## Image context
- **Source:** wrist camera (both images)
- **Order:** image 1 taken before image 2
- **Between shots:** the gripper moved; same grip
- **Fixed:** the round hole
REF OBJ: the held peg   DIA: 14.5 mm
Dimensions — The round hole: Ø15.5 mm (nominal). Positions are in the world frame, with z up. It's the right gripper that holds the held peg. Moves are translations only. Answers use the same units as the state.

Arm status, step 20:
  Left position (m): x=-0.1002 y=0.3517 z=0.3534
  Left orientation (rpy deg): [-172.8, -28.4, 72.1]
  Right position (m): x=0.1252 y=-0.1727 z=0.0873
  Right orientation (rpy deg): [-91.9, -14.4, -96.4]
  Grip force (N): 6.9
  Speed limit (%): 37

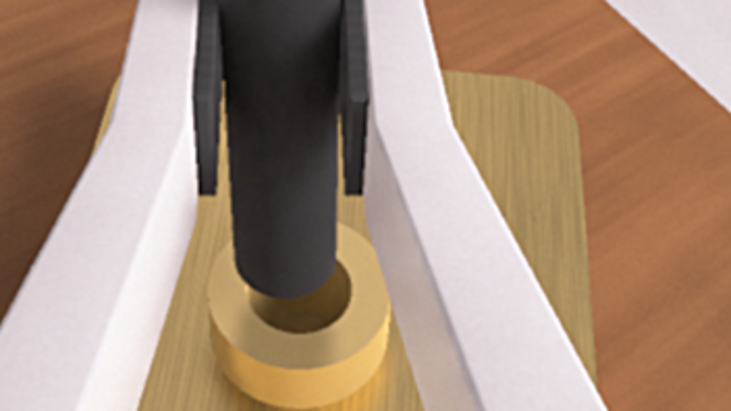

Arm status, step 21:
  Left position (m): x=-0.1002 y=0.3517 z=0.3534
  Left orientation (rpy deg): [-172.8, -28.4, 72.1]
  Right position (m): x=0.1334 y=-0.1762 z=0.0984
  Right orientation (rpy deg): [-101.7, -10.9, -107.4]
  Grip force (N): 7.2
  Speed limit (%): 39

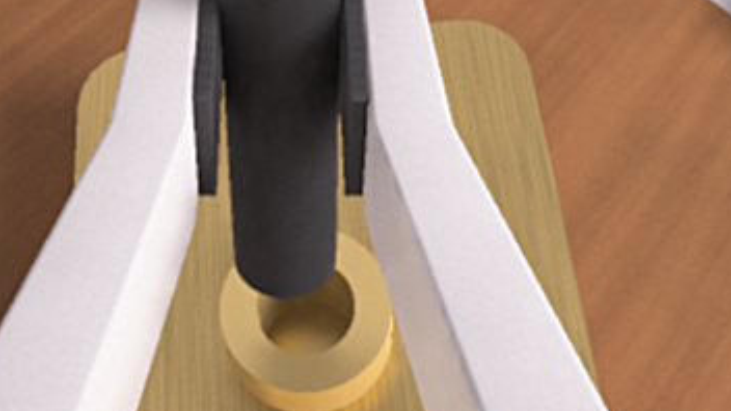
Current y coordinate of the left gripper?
0.3517
